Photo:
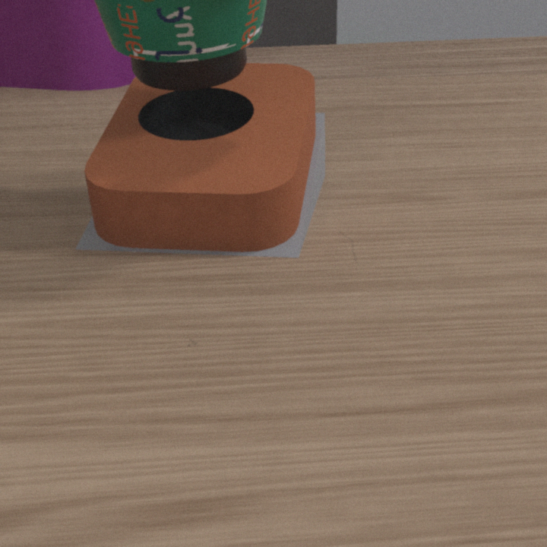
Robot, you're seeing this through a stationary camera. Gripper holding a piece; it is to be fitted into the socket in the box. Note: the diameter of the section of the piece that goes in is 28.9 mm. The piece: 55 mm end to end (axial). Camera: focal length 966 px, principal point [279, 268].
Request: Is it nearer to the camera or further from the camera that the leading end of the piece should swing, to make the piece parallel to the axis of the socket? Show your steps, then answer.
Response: If it were straight, the piece would be seen about 66° from end-on
It's seen about 68° from end-on
Its rear end leans 68 - 66 = 2° further from the camera, so its leading end points nearer to the camera
Answer: further

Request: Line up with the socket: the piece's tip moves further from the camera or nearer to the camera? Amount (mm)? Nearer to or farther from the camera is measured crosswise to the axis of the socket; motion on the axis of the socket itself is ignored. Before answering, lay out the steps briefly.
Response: Leading end at [190, 68], socket at [196, 112]
Gap along the axis ≈ 11.2 mm
Pushed straight in, it lands at [194, 108]
Its miss has a component of 4.1 px further from the camera
Scale that way ≈ 1.75 px/mm
Offset = 4.1 / 1.75 = 2.3 mm
Answer: nearer, 2.3 mm
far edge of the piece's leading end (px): [188, 48]
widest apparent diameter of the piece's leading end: 108 px
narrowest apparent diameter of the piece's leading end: 41 px
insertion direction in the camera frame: [0.04, 0.81, 0.59]
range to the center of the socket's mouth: 25.3 cm
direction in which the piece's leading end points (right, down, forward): [0.05, 0.83, 0.56]
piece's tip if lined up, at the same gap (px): [192, 72]
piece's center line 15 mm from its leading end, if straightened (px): [184, 11]
